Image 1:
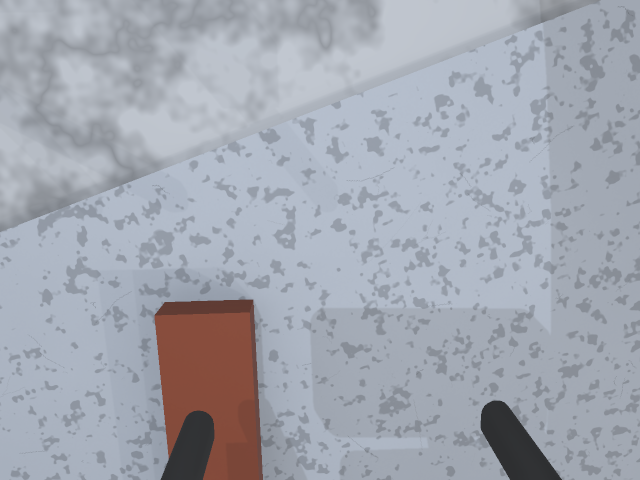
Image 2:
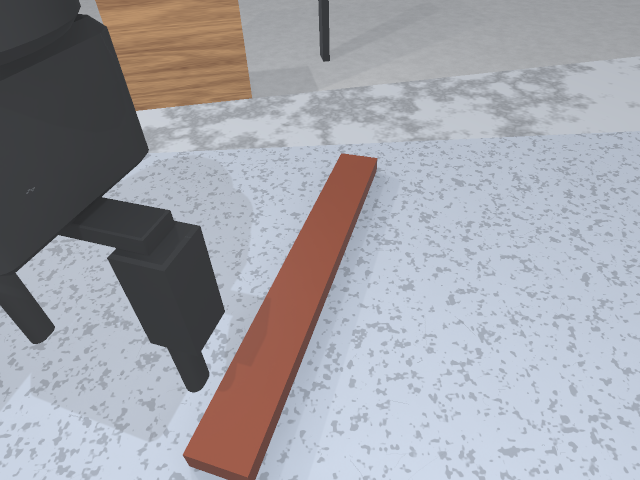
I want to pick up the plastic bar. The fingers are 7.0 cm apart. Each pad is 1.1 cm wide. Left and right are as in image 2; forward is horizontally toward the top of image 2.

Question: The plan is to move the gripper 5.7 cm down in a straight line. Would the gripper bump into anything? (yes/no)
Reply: yes
